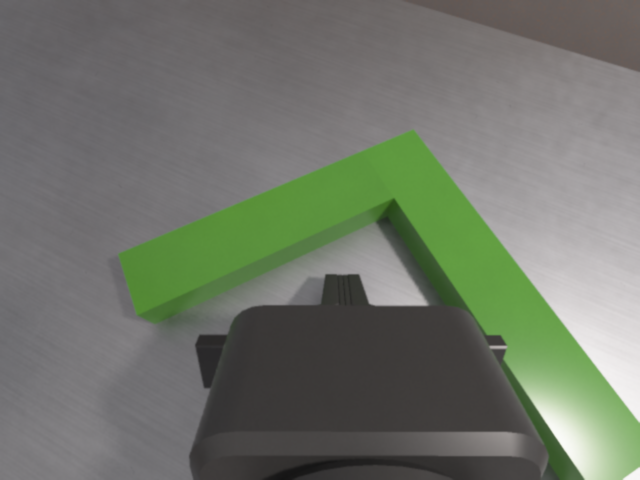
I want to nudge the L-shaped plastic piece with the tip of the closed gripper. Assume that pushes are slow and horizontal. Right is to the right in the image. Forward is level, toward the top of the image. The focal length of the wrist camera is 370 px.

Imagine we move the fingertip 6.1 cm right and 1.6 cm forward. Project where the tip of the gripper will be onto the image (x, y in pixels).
(474, 250)

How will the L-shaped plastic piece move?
It slides along with almost no turn.
